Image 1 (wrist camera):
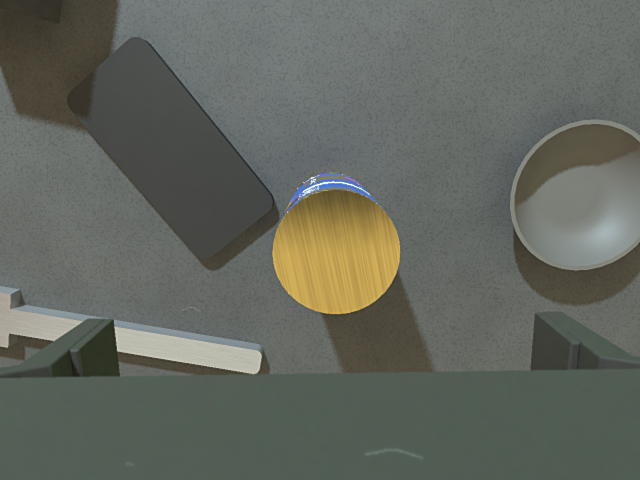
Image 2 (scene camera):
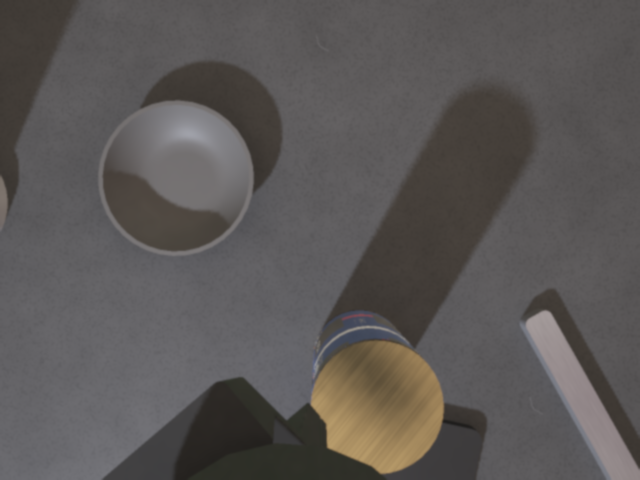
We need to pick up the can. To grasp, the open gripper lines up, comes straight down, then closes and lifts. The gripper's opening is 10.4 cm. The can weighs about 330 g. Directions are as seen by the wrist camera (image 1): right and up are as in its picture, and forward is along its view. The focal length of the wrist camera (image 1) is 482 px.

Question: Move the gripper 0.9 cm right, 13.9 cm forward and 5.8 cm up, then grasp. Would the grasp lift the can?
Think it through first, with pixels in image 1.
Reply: Open fingertips: [242, 186] and [435, 183]
Their height above the table: 10.3 cm
Way in: clear.
The fingers overlap it by 1.9 cm from their tips.
They meet a corner or a slope.
That's too steep for friction to hold.
Answer: No

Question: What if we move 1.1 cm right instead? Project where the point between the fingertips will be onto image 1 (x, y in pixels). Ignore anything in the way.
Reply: [367, 351]
